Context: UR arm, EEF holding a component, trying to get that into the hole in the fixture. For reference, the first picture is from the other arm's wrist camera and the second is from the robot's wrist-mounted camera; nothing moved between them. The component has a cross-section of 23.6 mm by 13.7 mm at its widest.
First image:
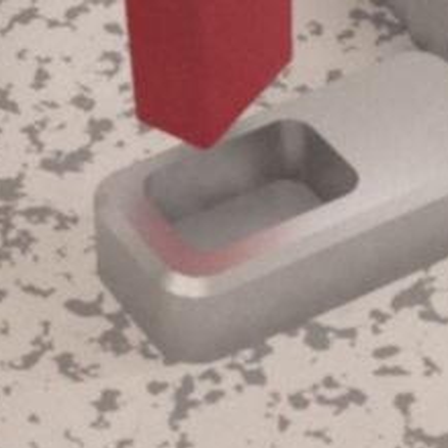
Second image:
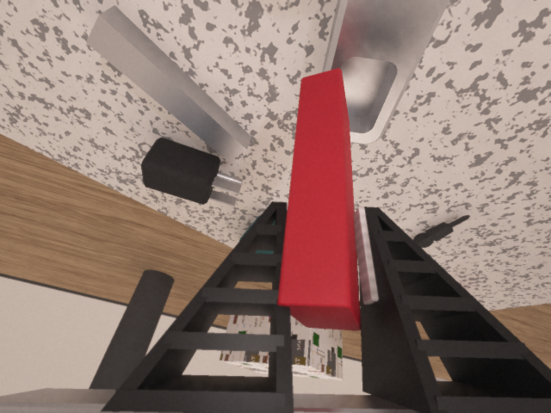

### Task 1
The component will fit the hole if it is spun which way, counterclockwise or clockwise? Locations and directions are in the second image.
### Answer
clockwise

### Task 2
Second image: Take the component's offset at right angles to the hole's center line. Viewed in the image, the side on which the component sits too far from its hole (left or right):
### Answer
Left

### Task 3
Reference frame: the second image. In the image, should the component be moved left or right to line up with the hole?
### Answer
Right

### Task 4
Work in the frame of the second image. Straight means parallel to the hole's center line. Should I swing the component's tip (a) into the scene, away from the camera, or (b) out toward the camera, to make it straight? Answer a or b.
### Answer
a

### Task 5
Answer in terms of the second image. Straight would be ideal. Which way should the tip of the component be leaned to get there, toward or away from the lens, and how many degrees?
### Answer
Away from the lens, 5°

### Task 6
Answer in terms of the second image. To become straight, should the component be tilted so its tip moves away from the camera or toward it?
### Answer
It should be tilted so its tip moves away from the camera.

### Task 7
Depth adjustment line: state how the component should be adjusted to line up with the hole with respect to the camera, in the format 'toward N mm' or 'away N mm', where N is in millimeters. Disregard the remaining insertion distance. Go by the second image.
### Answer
away 5.1 mm

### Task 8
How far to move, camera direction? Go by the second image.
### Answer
5.1 mm away from the camera.

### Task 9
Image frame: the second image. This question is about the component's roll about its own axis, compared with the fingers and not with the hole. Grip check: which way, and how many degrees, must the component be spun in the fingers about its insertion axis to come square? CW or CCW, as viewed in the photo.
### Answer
CW 24°

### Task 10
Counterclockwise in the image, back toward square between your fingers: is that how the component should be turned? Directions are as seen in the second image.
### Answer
No

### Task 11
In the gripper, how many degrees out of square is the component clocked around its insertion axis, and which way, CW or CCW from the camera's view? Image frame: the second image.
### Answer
24° CCW
